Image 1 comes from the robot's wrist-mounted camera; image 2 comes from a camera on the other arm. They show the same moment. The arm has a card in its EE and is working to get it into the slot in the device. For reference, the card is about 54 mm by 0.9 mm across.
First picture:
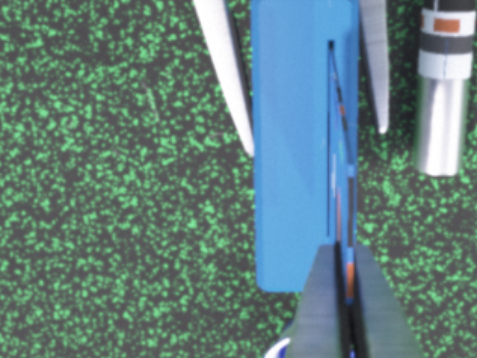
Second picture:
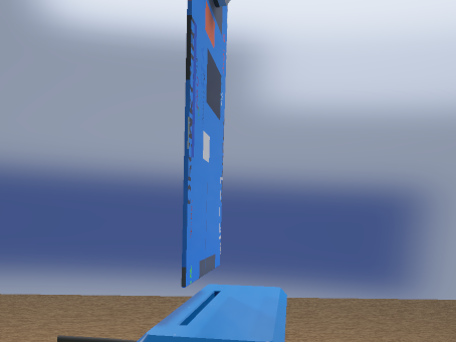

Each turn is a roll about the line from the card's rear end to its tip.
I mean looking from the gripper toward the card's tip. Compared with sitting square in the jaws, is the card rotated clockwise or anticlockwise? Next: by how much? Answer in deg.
0°
